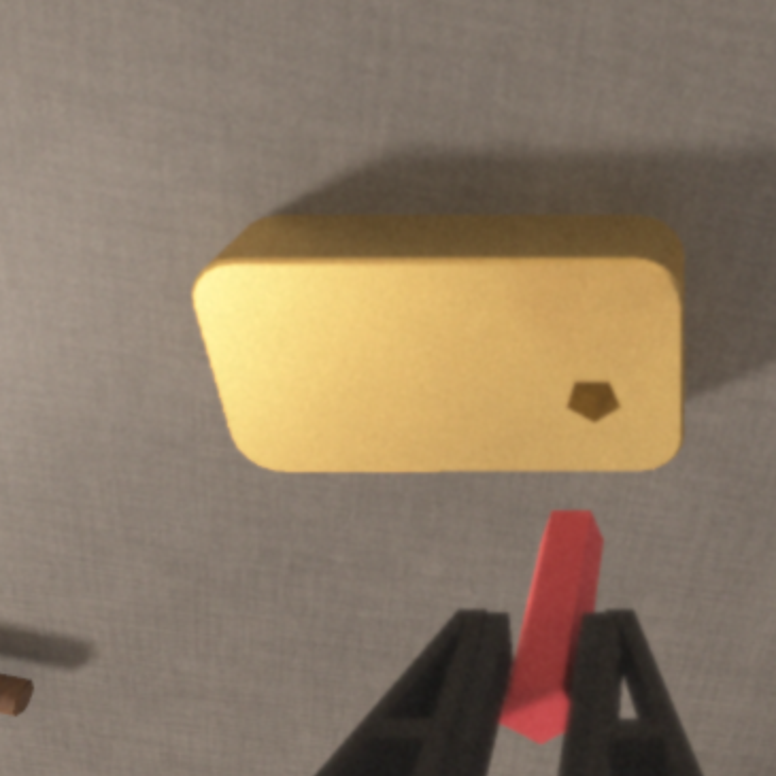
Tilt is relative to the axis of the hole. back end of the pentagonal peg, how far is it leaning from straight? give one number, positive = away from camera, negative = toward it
-5°
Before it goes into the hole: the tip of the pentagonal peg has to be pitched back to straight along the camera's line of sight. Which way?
Toward the lens
